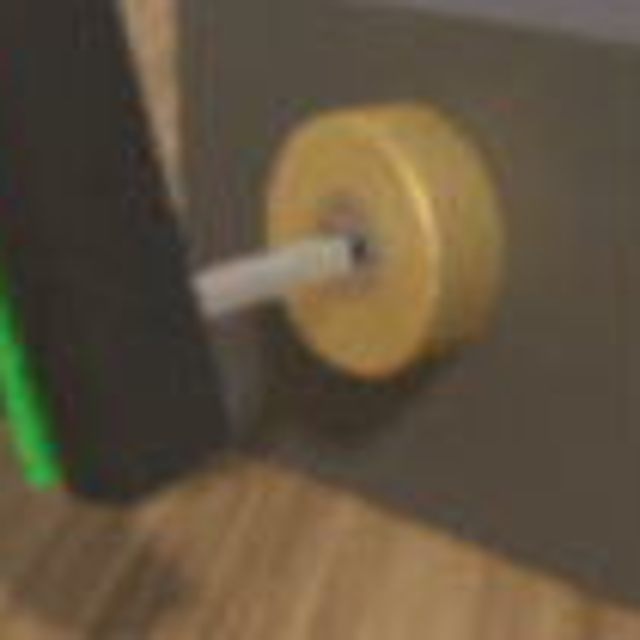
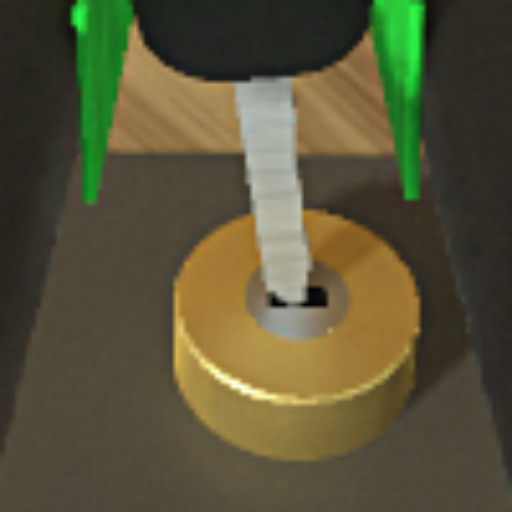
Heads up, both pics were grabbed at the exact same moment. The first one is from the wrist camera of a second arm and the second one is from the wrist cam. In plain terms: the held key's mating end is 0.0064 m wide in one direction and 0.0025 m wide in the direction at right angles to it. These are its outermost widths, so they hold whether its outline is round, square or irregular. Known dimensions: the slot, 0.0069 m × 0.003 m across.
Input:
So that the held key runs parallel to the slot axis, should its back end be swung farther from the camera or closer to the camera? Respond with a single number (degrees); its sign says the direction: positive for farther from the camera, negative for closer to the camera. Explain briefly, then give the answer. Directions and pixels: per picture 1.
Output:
If it were straight, the held key would be seen about 51° from end-on
It's seen about 44° from end-on
Its back end leans 51 - 44 = 7° closer to the camera, so its leading end points farther from the camera
So: 7
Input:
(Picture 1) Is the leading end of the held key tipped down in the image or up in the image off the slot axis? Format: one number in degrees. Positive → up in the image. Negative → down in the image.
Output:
4
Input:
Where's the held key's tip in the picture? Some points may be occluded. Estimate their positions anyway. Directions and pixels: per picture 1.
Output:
[345, 247]
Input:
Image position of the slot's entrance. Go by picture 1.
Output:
[346, 246]
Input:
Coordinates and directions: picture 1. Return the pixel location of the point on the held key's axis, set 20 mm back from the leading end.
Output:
[217, 288]
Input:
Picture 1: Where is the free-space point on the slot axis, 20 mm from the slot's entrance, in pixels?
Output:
[200, 279]
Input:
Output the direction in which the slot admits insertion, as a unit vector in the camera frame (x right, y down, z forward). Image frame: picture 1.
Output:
[0.74, -0.17, 0.65]
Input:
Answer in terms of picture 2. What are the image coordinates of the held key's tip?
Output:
[296, 295]
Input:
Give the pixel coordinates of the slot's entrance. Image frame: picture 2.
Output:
[297, 297]
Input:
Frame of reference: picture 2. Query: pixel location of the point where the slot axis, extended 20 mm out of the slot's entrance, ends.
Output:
[305, 170]
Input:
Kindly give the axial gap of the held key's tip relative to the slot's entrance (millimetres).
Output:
0.3 mm
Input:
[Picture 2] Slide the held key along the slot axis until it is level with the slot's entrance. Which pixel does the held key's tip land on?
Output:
[295, 297]
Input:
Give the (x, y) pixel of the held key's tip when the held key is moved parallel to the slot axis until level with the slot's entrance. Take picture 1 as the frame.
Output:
[347, 247]
